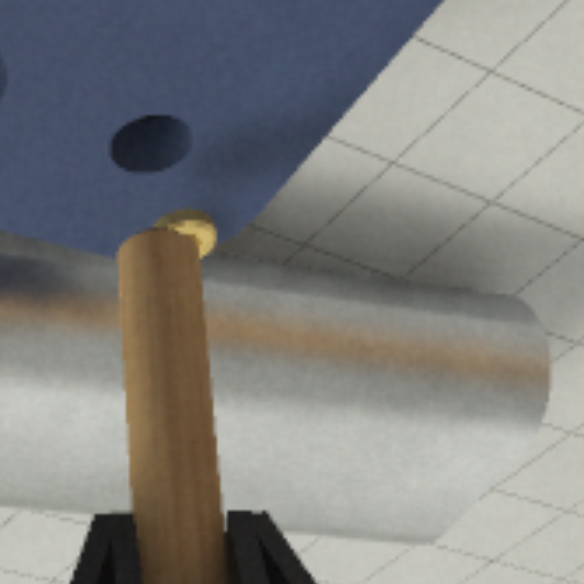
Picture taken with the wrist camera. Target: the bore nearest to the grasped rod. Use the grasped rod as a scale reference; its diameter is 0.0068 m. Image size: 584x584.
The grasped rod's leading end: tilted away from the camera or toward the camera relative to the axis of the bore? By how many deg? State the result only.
toward, 2°
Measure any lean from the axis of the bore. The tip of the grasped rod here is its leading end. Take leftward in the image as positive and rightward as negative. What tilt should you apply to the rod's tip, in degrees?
7°
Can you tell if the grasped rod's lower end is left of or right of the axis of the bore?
left
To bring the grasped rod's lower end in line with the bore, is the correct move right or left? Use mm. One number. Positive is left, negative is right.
-1
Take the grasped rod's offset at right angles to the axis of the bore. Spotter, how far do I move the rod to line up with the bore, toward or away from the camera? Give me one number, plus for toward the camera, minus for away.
+5 mm
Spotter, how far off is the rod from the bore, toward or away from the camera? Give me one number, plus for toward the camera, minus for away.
-5 mm
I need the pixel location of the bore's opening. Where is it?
(151, 144)
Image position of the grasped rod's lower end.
(157, 244)
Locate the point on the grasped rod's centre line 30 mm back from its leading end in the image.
(181, 568)
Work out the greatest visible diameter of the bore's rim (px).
84 px
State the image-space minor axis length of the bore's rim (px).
56 px
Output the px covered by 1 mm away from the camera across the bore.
8.0
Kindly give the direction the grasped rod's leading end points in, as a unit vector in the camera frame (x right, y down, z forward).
[0.01, -0.81, 0.59]
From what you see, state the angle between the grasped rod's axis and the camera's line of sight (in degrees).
53°
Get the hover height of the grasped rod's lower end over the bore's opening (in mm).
7 mm
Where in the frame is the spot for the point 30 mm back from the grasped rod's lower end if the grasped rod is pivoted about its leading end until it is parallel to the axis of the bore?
(227, 554)
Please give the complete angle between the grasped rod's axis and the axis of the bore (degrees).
7°
